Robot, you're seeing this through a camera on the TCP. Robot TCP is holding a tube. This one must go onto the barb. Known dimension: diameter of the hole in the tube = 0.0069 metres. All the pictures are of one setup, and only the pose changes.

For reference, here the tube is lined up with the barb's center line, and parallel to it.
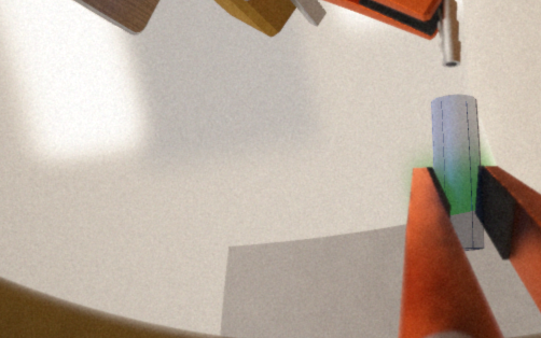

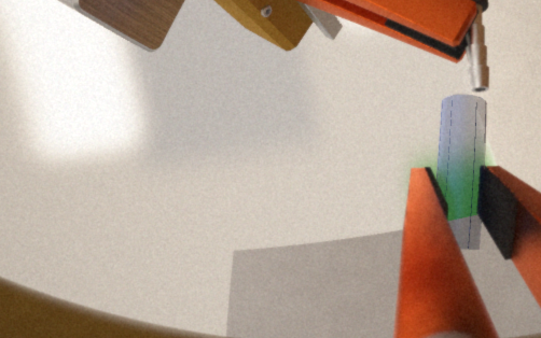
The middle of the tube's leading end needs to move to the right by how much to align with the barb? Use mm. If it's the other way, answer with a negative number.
+4.7

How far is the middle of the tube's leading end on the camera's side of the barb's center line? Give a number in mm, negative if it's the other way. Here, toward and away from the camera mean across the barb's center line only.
+3.0
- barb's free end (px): (480, 89)
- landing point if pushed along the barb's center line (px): (463, 87)

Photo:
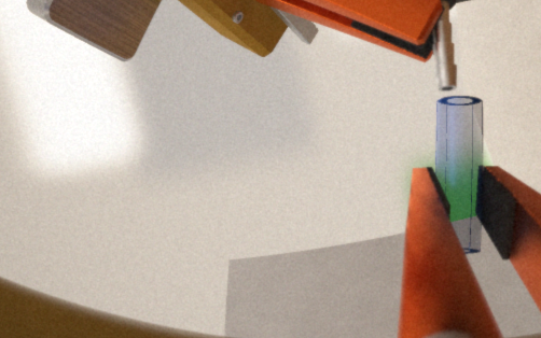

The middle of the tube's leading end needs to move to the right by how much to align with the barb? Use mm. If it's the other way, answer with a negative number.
-2.9

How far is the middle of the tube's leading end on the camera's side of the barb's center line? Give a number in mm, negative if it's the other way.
+1.2
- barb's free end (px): (447, 88)
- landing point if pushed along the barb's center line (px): (458, 85)

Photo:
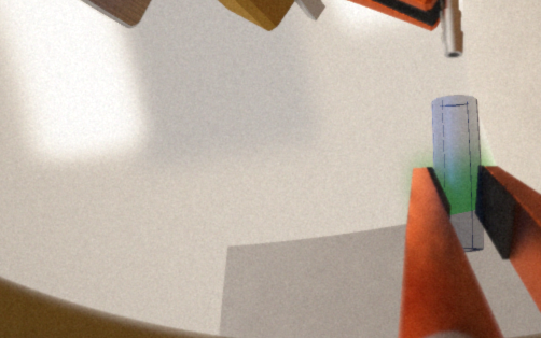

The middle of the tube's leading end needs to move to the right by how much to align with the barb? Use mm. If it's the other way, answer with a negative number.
+0.6

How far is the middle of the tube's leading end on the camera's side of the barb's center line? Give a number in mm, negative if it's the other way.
-3.7
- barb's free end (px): (453, 54)
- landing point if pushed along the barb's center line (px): (451, 60)

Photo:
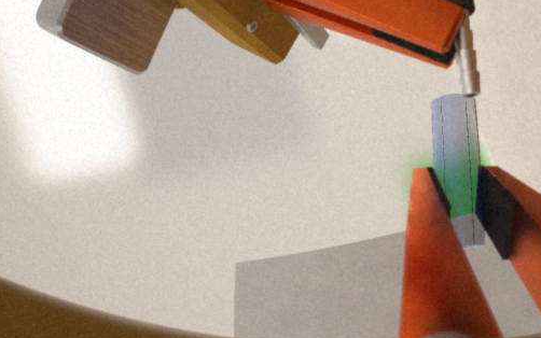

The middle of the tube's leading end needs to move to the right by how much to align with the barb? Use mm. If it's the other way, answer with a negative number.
+5.3

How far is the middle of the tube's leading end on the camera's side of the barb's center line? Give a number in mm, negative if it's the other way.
+1.4
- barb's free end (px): (471, 95)
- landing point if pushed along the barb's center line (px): (452, 96)

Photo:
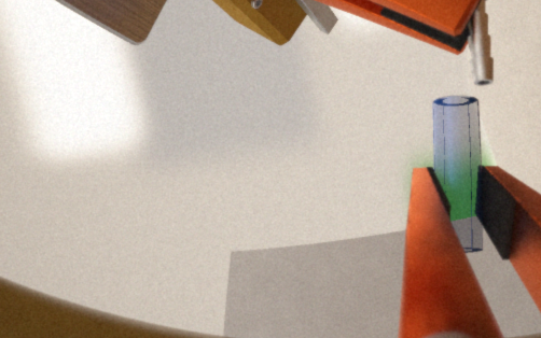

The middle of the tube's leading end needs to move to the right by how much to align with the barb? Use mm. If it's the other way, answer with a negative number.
+7.7

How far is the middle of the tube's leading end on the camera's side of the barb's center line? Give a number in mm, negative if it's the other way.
-3.9
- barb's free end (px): (483, 82)
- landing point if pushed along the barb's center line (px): (454, 89)

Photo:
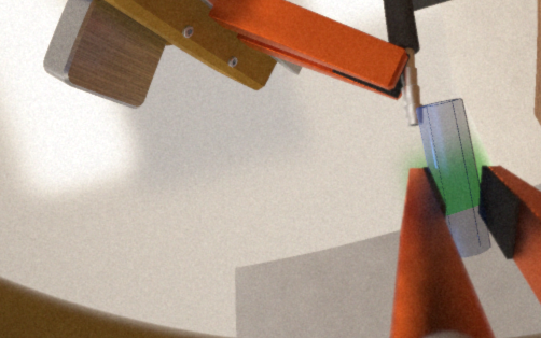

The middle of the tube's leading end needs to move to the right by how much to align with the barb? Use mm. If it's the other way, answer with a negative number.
-7.6

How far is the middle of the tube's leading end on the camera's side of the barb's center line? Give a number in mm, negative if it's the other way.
+30.2
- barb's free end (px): (415, 124)
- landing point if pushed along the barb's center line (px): (437, 93)

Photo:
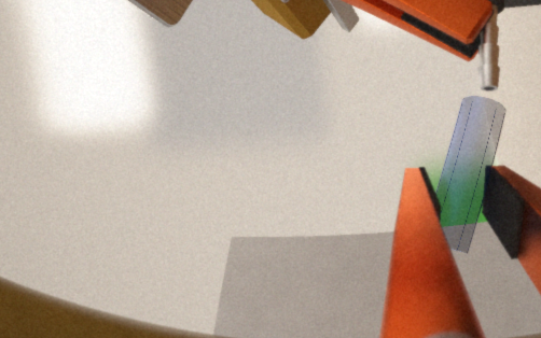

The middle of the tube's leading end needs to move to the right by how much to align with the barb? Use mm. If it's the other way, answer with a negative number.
+1.4

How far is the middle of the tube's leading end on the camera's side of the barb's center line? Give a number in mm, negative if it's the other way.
+3.4
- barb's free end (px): (489, 88)
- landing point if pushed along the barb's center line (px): (484, 84)
